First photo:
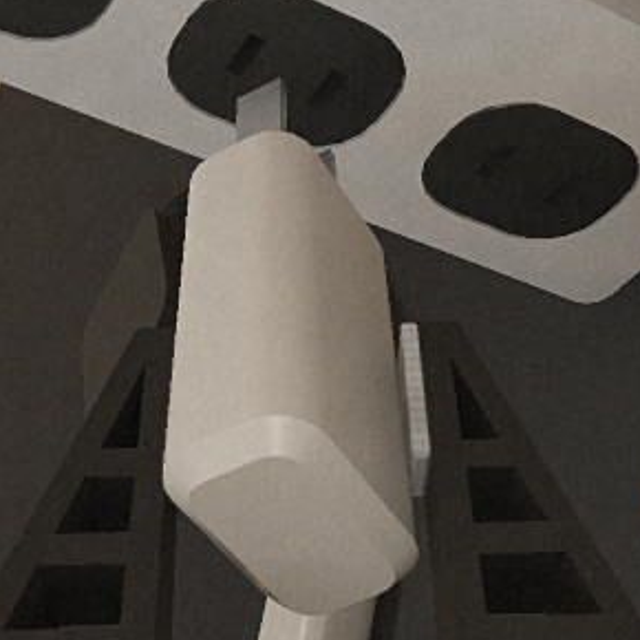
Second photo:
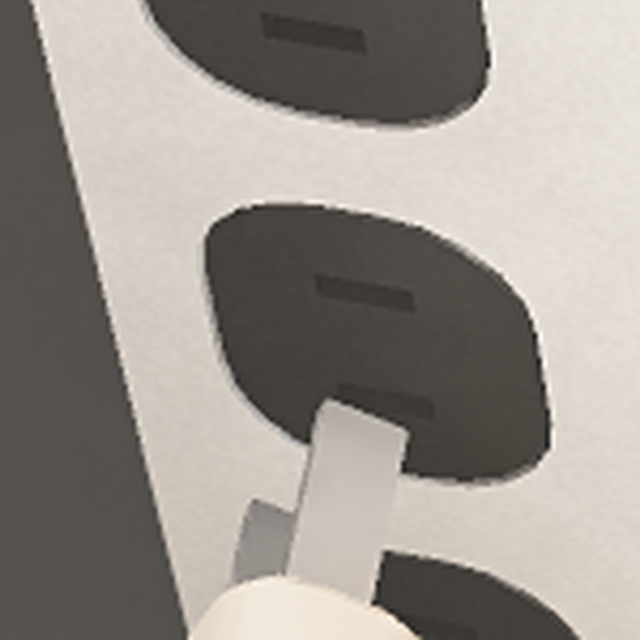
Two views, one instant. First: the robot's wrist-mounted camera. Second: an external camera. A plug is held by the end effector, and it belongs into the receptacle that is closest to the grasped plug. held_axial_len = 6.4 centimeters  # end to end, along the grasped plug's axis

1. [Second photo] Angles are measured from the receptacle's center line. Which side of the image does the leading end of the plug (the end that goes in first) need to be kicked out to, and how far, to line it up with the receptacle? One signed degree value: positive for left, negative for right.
-8°

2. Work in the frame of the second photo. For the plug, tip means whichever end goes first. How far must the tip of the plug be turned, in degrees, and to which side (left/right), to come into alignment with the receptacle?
8 degrees, right

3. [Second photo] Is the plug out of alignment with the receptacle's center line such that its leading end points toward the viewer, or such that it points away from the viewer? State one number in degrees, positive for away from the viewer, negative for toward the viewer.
8

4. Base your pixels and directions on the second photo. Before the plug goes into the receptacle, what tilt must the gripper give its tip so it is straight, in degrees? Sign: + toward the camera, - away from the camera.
+8°

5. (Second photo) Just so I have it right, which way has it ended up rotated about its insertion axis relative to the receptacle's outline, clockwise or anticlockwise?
Clockwise

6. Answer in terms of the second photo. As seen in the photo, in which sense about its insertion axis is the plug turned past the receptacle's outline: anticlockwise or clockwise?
clockwise

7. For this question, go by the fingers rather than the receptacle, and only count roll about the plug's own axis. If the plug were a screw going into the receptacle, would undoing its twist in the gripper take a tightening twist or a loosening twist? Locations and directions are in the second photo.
It would take a tightening twist of 29 degrees.
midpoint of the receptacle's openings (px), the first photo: (287,72)
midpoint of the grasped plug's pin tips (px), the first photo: (287,126)
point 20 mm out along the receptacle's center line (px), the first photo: (286,181)
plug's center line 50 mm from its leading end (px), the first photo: (292,417)
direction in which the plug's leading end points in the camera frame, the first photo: [-0.03, -0.56, 0.83]
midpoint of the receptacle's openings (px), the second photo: (375,348)
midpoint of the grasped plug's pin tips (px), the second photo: (327,466)
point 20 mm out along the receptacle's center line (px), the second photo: (279,580)
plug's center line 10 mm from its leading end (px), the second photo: (301,580)
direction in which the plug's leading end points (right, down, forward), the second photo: [0.06, -0.59, 0.80]
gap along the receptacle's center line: 10 mm
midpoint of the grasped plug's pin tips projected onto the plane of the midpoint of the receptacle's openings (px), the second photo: (376,348)
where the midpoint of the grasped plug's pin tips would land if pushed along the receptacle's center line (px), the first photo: (287,73)
